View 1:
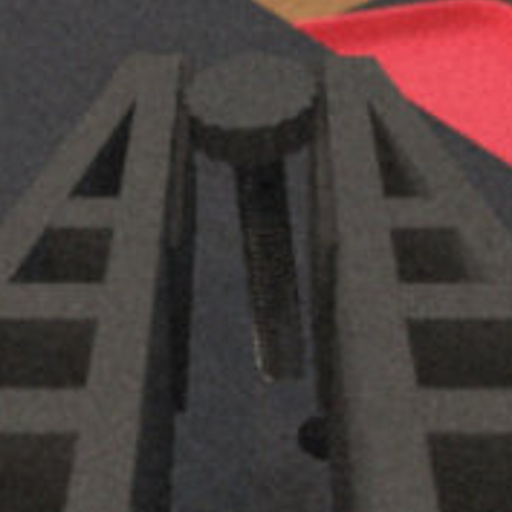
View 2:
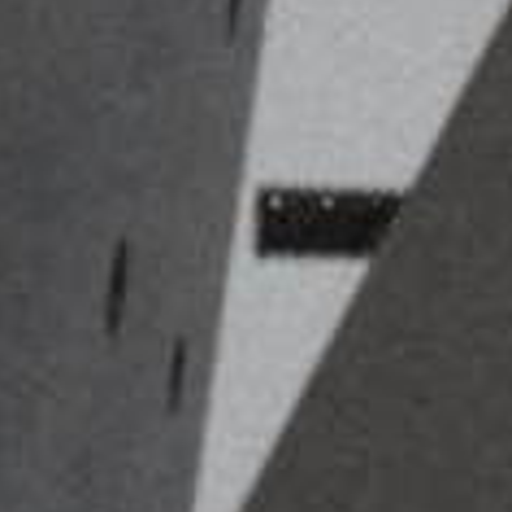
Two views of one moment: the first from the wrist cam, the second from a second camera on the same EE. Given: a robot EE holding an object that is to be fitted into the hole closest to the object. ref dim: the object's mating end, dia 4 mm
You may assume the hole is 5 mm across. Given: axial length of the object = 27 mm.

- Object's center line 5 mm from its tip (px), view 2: [361, 224]
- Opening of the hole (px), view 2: [117, 288]
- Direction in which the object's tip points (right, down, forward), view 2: [-1.00, -0.03, -0.02]
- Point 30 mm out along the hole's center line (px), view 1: [340, 145]
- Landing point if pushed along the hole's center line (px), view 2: [122, 208]

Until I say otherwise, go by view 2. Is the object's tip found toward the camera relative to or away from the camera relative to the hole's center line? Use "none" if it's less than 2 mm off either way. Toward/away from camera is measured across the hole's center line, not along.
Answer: none

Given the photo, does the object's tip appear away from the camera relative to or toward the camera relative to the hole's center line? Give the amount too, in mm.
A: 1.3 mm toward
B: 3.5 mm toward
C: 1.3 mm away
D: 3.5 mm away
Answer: A
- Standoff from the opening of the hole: 6.6 mm
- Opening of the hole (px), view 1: [327, 437]
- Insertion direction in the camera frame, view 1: [0.00, 0.84, 0.55]

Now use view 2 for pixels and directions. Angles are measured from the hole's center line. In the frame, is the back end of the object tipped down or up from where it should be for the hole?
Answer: up

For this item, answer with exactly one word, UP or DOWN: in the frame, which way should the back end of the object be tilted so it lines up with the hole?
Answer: DOWN
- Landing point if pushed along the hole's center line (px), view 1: [280, 424]
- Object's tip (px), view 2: [259, 221]
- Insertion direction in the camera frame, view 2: [-0.99, -0.10, -0.07]
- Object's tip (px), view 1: [281, 367]
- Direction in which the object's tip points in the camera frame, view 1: [0.09, 0.84, 0.54]

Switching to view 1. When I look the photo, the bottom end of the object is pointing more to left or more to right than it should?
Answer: right
